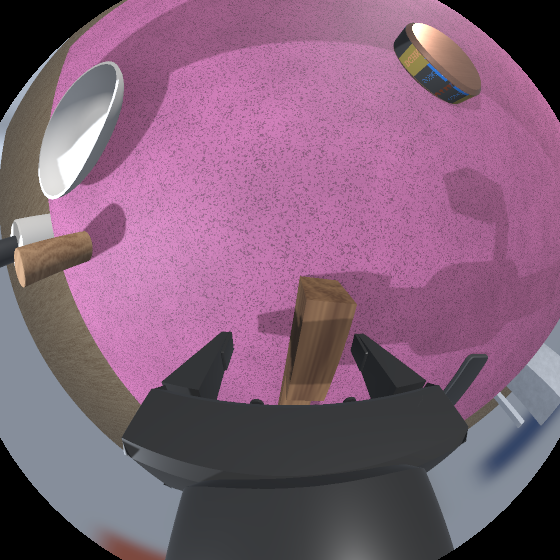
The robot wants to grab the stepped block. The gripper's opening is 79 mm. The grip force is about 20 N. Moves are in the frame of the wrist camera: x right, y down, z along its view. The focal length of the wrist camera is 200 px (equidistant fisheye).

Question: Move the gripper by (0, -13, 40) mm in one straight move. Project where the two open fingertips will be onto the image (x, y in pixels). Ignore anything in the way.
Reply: (243, 311) and (337, 313)

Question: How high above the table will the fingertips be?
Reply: -20 mm

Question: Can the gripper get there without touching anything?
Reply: No.
